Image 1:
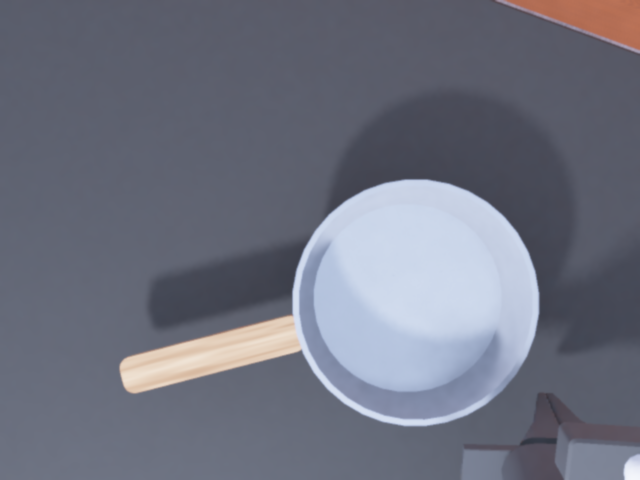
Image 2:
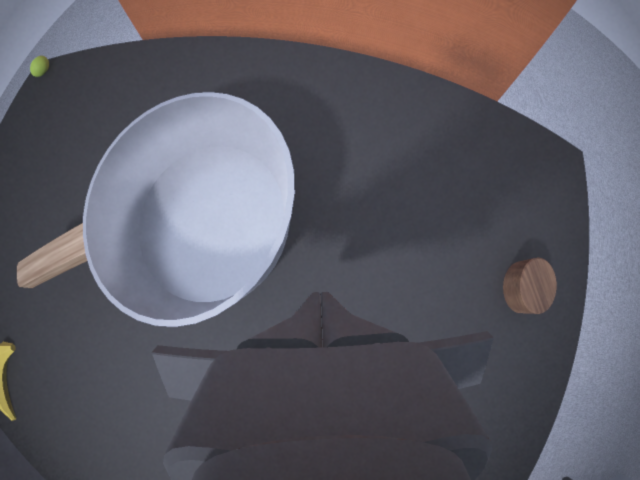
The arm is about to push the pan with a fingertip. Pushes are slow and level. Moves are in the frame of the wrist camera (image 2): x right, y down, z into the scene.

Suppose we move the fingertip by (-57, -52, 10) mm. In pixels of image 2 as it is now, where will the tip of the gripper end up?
(230, 209)

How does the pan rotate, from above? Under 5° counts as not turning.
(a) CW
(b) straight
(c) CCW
c
